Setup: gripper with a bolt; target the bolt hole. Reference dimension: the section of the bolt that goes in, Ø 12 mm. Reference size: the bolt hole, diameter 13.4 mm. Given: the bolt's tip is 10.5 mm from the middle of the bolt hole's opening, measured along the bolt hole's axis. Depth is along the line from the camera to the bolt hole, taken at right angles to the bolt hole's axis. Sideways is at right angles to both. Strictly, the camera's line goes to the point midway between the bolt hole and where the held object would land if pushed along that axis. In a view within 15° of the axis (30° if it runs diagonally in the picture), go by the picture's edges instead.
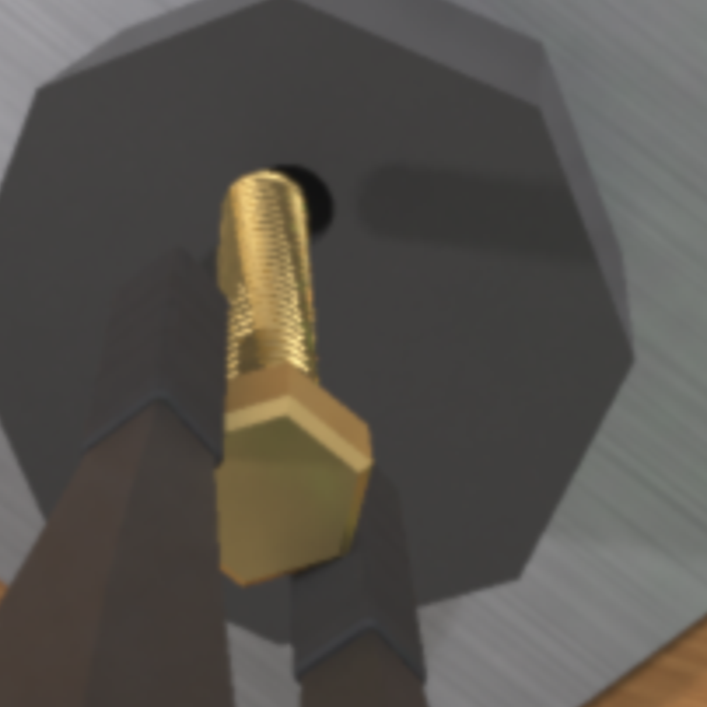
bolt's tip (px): (263, 209)
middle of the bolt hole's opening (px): (289, 207)
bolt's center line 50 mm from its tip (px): (264, 368)
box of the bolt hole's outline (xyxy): [245, 164, 334, 250]
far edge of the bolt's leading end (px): (244, 242)
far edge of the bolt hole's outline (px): (268, 243)
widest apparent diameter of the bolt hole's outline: 90 px
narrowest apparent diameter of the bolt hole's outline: 85 px
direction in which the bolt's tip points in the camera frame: [0.00, -0.32, 0.95]
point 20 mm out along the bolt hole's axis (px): (266, 248)
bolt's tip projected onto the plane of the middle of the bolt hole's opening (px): (275, 189)
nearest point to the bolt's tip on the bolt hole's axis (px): (278, 228)
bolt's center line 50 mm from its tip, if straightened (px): (187, 334)
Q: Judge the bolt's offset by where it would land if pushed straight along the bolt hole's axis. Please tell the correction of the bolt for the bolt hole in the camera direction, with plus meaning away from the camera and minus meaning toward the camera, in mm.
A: +1.3 mm
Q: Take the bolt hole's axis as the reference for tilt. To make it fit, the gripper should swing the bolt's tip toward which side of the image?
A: Right
